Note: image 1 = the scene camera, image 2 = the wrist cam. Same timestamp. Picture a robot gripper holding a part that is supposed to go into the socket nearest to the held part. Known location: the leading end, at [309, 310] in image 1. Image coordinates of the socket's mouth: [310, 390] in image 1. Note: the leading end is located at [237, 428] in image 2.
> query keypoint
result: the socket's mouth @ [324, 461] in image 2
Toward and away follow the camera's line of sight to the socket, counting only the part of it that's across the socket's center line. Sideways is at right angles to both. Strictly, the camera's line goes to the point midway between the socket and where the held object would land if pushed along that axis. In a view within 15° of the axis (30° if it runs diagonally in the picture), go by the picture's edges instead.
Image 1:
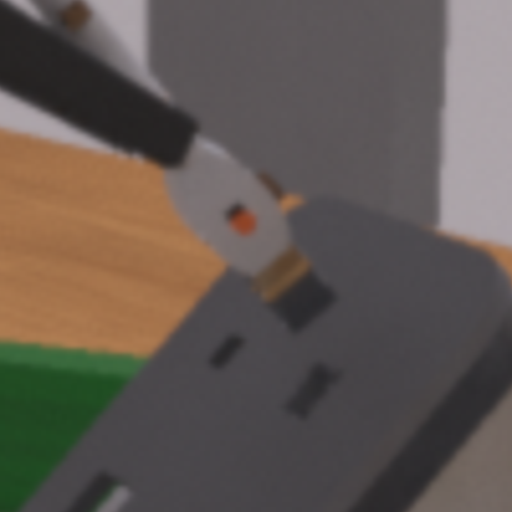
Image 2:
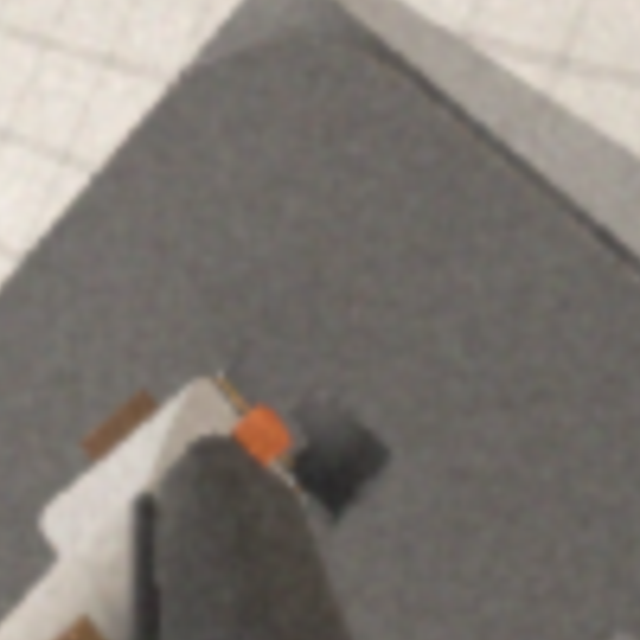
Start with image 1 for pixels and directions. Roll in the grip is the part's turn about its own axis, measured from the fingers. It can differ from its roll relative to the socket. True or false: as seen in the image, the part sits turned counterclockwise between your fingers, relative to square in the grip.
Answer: False
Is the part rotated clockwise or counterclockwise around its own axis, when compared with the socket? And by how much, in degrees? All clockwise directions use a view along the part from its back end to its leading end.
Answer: Clockwise, 8 degrees
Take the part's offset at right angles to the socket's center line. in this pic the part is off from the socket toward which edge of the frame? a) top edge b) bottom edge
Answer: a
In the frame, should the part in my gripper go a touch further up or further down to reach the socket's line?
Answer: down
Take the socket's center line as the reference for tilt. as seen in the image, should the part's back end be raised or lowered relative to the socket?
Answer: it should be lowered.
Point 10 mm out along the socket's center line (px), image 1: [256, 339]
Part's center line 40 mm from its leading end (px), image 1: [116, 70]
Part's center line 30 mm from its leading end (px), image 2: [113, 585]
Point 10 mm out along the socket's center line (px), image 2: [312, 517]
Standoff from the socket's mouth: 7 mm
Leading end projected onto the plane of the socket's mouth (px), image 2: [250, 392]
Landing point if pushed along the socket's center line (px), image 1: [347, 347]
